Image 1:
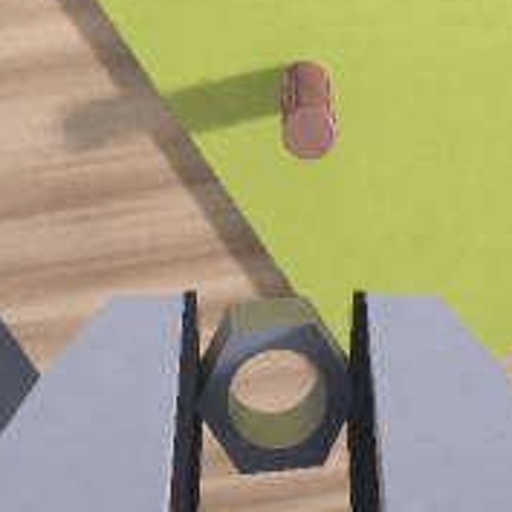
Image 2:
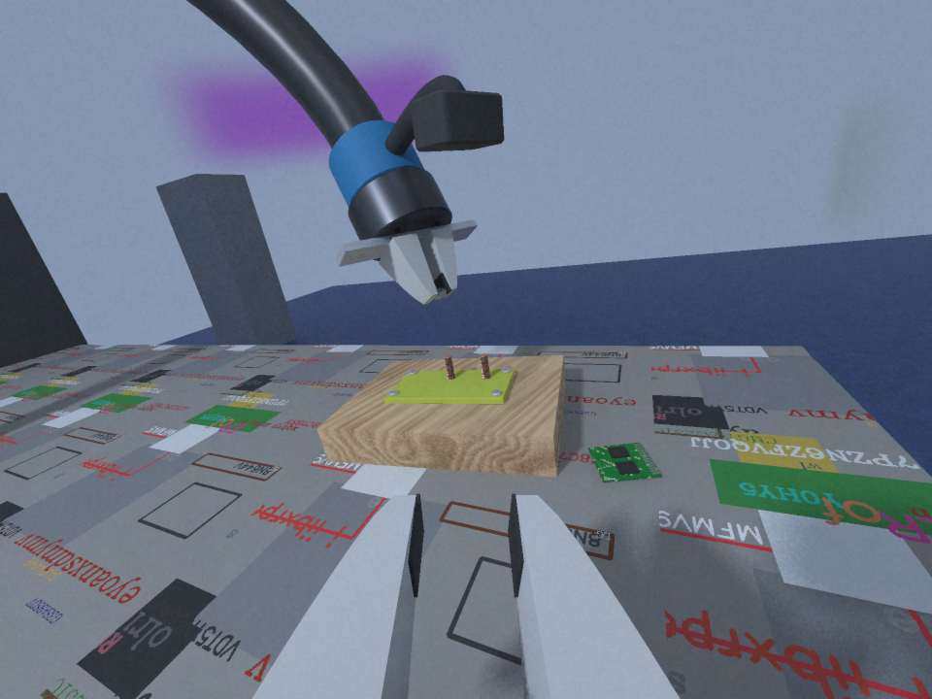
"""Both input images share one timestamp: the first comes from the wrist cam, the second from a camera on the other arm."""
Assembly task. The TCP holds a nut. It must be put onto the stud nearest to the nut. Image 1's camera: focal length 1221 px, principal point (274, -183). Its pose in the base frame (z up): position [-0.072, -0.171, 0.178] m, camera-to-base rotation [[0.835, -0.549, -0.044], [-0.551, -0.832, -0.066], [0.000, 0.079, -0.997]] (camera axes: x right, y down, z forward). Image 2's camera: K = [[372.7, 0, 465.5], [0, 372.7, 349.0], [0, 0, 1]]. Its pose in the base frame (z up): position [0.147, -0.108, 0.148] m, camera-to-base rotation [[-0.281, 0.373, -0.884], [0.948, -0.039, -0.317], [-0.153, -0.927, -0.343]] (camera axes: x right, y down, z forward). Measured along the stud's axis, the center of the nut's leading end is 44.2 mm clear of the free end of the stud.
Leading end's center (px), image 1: (271, 365)
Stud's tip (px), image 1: (309, 135)
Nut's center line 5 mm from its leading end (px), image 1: (277, 398)
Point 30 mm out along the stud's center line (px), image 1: (319, 257)
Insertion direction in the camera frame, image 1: [0.00, -0.08, 1.00]
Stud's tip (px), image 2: (447, 356)
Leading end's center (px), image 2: (440, 297)
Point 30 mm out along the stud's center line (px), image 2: (440, 317)
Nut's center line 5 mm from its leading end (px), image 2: (438, 290)
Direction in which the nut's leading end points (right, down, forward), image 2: [0.16, 0.88, 0.45]
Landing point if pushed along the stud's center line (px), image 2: (450, 354)
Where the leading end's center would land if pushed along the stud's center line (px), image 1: (272, 148)
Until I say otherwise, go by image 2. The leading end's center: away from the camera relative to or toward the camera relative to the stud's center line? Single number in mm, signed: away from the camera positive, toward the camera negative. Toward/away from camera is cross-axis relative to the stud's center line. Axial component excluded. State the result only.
3.4
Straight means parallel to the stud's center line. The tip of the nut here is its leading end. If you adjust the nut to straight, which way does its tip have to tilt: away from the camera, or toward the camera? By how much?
Toward the camera, 6 degrees
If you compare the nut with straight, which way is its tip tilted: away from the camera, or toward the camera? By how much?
Away from the camera, 6 degrees
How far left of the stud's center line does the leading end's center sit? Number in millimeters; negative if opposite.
-2.4
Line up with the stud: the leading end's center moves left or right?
Left
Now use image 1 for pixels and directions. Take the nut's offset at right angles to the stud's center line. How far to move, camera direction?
1.3 mm toward the camera.
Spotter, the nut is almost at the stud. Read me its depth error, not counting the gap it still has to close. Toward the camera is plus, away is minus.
-1.3 mm
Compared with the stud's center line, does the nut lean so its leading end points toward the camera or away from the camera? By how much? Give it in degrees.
Away, 5°
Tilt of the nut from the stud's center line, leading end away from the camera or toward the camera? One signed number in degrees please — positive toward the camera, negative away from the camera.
-5
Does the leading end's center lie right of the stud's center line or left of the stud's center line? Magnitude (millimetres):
Left, 4.0 mm
